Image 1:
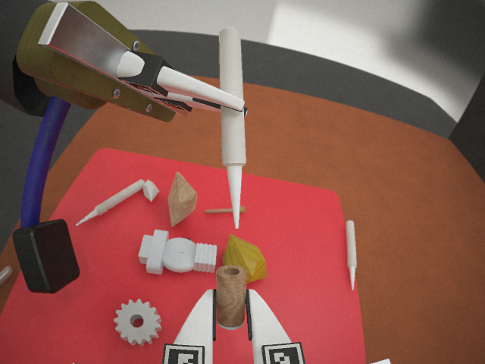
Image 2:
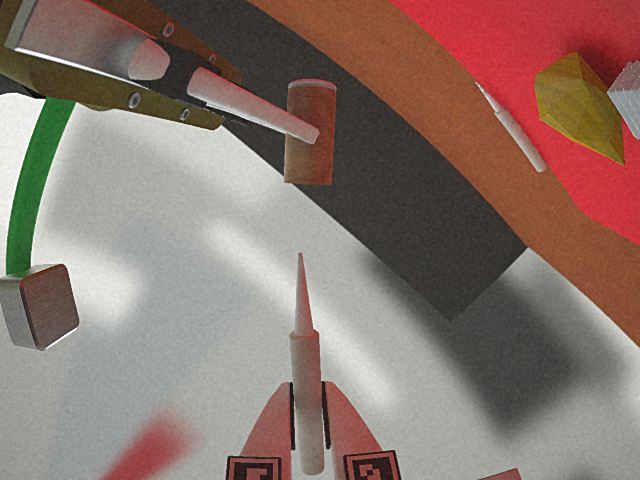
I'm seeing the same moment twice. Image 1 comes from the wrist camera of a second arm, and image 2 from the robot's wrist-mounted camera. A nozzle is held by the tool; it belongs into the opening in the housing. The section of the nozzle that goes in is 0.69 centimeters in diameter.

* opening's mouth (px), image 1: (231,271)
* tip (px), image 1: (236,228)
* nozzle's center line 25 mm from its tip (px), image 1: (234,172)
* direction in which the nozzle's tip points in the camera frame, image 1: [0.04, 1.00, 0.03]
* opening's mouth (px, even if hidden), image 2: (307,183)
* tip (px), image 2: (300,252)
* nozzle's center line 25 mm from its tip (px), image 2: (303,324)
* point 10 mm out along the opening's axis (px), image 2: (306,215)
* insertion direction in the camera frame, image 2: [0.05, -0.98, -0.22]
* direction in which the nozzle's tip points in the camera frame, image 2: [-0.04, -0.99, -0.14]
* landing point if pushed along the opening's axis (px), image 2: (302,182)
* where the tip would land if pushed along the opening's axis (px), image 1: (235,273)
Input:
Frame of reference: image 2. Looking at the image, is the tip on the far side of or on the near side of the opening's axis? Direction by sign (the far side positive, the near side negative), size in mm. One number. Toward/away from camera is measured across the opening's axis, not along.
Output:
2.1
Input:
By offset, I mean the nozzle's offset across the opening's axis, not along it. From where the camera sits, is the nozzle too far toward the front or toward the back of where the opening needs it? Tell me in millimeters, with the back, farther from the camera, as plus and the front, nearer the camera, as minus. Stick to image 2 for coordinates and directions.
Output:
+2.1 mm
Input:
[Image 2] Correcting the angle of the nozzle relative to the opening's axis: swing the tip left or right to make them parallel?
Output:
right
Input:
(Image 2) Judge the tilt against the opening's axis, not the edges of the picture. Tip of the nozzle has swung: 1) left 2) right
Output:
1
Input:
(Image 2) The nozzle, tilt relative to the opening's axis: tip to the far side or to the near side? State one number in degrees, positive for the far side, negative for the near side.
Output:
4
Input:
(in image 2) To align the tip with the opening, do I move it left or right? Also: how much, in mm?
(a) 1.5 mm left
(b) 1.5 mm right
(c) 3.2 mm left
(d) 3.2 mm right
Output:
b
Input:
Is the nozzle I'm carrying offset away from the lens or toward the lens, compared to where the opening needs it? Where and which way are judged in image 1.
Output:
It's offset toward the lens.
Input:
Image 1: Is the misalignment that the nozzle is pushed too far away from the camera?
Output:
No
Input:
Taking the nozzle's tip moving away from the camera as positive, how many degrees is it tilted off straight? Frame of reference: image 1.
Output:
-5°
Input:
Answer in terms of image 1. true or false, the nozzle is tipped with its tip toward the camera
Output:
true
